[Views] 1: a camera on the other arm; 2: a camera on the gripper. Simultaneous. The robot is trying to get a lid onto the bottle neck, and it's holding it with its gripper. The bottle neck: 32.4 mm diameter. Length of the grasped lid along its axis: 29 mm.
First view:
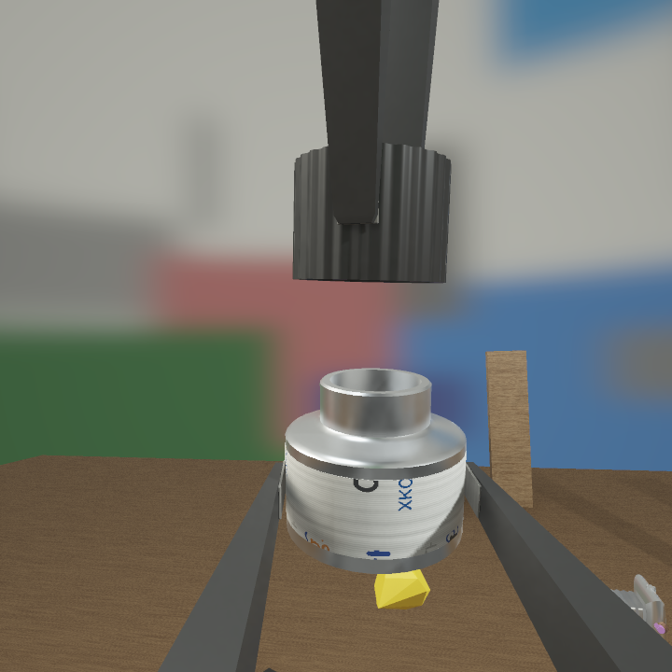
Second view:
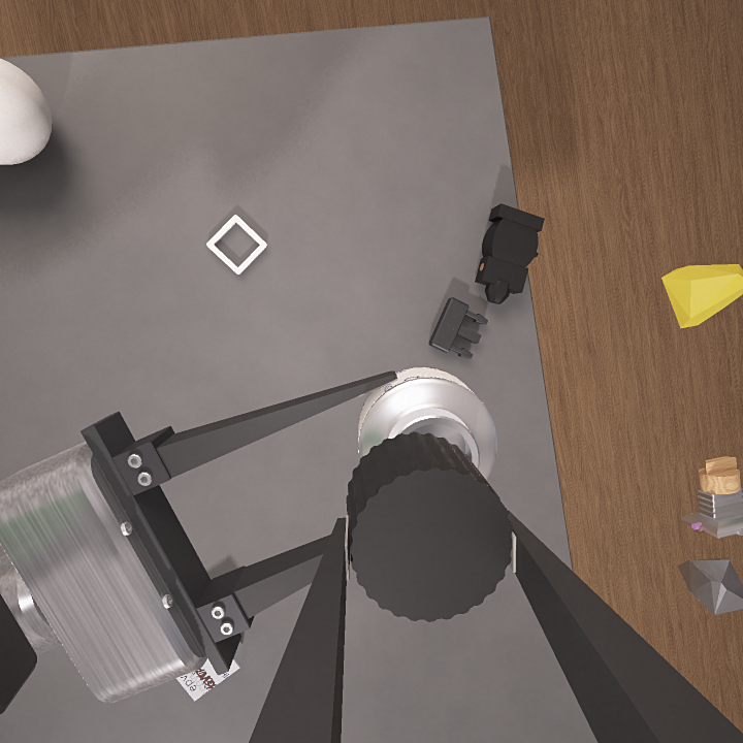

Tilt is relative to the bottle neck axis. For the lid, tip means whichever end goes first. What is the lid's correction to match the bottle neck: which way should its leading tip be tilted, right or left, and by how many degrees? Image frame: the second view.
Right, 3 degrees
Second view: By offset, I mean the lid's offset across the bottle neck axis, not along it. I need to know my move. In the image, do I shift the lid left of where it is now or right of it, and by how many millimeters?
Right of it, 10 mm
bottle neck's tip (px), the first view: [375, 379]
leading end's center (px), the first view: [368, 281]
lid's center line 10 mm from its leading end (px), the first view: [369, 242]
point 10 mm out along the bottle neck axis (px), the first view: [375, 345]
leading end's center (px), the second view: [413, 497]
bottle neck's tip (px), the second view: [434, 460]
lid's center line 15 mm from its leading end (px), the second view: [422, 520]
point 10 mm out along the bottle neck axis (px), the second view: [438, 471]
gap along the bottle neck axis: 29 mm
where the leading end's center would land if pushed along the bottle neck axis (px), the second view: [405, 463]
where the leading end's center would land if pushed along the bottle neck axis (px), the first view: [367, 387]
